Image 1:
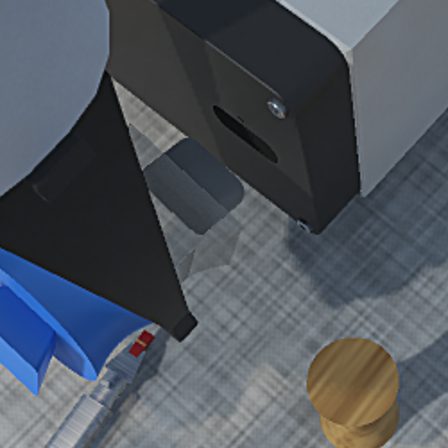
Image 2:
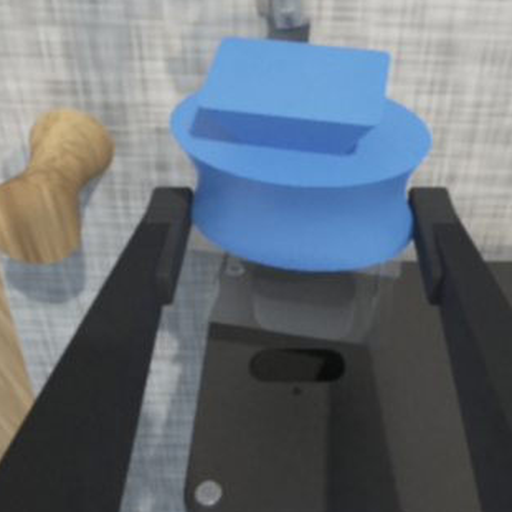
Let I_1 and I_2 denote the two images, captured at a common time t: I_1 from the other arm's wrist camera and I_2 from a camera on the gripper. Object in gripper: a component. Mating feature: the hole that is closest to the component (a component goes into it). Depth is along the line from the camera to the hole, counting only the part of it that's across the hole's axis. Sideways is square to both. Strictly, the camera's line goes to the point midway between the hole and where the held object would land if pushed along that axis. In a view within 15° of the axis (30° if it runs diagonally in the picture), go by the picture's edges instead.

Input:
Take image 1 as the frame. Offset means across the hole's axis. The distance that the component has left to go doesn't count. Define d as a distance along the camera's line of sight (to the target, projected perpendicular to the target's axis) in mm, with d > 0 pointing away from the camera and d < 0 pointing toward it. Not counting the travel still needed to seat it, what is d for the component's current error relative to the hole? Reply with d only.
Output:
4.8
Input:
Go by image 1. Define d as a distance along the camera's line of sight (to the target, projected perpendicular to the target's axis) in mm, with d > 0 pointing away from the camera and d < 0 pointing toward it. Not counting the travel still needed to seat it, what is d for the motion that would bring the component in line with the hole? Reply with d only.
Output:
-4.8
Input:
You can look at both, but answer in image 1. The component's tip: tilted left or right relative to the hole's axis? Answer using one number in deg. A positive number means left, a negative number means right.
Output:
-6.0
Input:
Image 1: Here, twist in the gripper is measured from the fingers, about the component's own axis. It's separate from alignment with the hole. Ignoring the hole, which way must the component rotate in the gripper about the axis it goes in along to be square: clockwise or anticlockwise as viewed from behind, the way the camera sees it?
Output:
anticlockwise
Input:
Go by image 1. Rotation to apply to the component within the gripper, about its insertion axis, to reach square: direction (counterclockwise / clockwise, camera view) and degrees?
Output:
counterclockwise, 9.9°
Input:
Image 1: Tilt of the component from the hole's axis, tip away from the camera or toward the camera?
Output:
Away
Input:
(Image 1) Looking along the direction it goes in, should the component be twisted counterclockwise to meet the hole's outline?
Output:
Yes.
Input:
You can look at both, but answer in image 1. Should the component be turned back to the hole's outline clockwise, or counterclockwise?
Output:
counterclockwise
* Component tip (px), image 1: [214, 168]
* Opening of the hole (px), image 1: [245, 134]
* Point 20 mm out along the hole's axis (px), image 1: [195, 185]
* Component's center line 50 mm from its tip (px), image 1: [79, 278]
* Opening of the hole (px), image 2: [297, 365]
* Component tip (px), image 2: [304, 317]
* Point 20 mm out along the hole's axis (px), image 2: [296, 306]
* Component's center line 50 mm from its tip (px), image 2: [299, 187]
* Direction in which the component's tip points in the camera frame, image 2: [0.02, 0.65, 0.76]
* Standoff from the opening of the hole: 11.9 mm
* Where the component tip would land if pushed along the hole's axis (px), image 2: [304, 351]
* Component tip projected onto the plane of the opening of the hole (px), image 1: [243, 138]
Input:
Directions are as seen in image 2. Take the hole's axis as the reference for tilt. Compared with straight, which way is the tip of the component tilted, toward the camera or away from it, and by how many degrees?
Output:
Away from the camera, 16.2°
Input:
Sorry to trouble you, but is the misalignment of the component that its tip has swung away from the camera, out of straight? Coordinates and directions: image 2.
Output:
Yes
